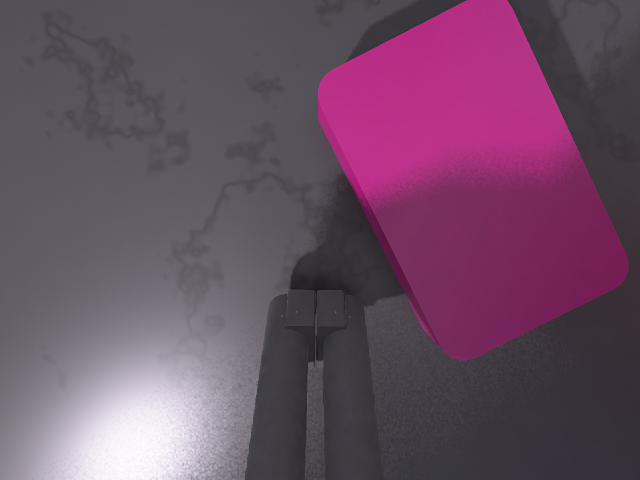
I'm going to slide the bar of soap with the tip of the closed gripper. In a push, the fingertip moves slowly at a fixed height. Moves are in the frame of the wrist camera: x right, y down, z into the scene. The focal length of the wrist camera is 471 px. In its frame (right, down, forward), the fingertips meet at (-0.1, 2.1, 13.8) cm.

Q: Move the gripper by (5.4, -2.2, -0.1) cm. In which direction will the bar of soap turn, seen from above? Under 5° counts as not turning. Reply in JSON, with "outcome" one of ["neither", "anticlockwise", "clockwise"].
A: {"outcome": "anticlockwise"}
